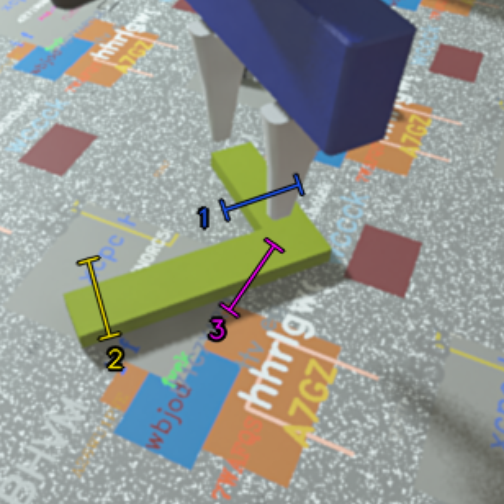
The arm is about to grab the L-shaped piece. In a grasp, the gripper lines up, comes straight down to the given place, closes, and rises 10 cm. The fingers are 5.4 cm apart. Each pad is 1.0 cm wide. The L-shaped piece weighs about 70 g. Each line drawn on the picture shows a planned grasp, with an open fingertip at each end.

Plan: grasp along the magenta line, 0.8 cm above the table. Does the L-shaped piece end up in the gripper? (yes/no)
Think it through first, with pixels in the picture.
Open fingertips: (229, 310) and (274, 245)
Way in: a finger hits the L-shaped piece at (283, 240).
Answer: no
